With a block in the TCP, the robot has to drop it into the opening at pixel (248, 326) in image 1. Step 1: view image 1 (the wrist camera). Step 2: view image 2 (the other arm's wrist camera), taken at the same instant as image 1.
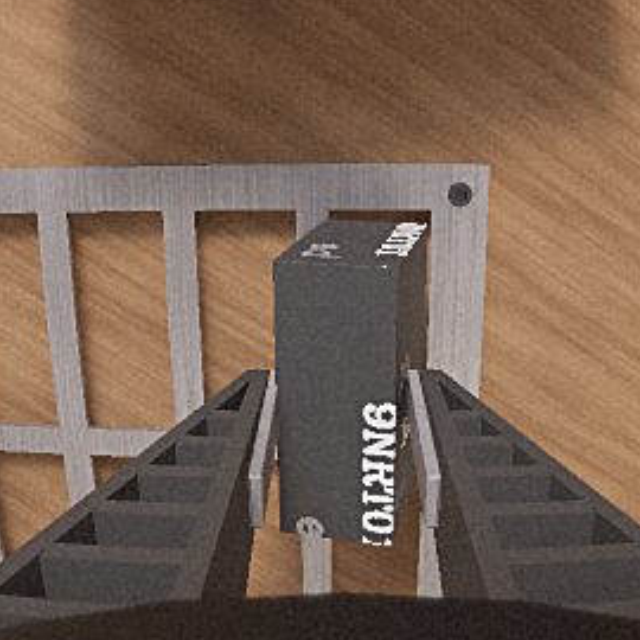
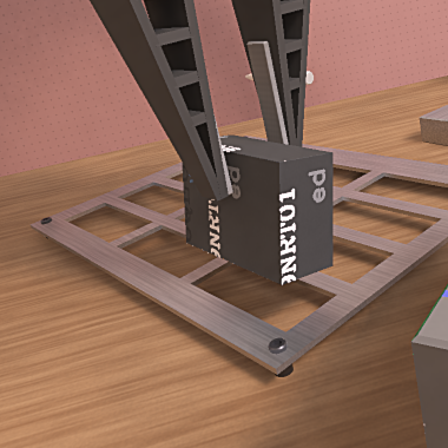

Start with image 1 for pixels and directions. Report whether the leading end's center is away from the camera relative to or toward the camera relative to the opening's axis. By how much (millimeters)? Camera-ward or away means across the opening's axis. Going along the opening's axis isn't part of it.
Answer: Toward, 4 mm
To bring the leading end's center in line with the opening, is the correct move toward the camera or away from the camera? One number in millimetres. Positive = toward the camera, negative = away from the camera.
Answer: -4
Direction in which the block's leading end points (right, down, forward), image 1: [0.22, -0.25, 0.94]
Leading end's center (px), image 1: [374, 343]
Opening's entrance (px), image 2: [319, 250]
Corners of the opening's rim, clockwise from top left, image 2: [253, 247], [294, 223], [394, 253], [352, 284]
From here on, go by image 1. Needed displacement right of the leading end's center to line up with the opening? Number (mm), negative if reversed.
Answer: -24
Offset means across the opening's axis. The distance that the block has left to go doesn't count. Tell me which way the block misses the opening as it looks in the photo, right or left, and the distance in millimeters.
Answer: Right, 24 millimeters
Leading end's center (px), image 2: [255, 253]
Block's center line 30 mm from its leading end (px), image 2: [252, 152]
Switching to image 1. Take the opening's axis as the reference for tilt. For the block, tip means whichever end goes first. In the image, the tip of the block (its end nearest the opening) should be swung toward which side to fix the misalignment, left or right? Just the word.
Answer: left
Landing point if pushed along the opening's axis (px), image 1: [372, 323]
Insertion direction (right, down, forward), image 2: [0.17, 0.93, 0.33]
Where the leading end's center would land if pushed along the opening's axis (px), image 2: [263, 287]
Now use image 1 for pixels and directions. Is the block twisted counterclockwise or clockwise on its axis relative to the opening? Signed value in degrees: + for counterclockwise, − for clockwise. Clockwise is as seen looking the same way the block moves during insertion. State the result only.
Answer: 0
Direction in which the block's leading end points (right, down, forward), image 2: [0.00, 0.98, 0.20]
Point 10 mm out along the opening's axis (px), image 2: [314, 222]
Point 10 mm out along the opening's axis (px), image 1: [242, 343]
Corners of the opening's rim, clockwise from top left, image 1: [194, 210], [295, 209], [299, 433], [205, 432]
